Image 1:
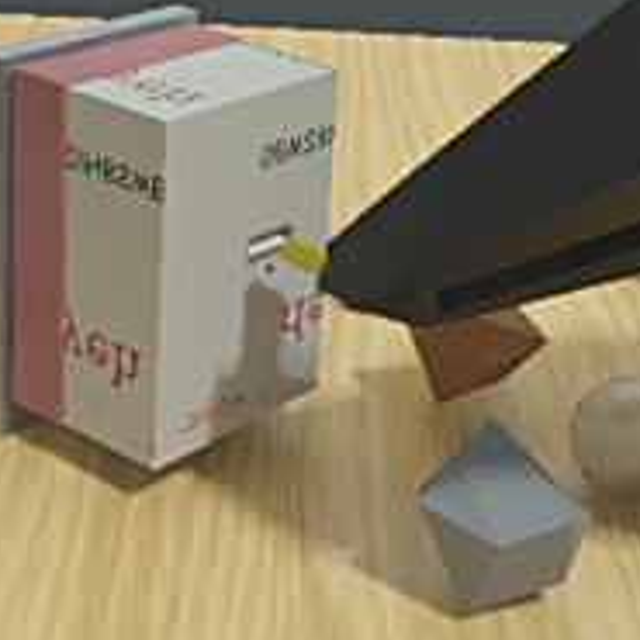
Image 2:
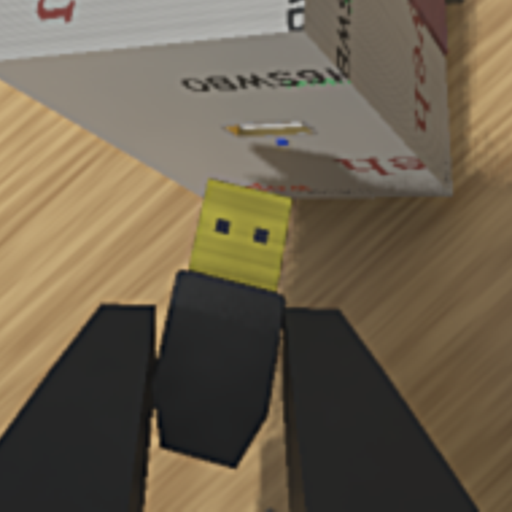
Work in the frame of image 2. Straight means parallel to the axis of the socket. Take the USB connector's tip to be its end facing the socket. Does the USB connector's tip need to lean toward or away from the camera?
It needs to lean away from the camera.

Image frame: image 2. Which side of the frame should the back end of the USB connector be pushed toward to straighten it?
Right

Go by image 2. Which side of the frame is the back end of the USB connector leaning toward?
Left

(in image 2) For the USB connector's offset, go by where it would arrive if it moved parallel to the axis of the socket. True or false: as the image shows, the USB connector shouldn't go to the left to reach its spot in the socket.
True

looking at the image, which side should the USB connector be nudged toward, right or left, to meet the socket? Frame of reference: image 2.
right
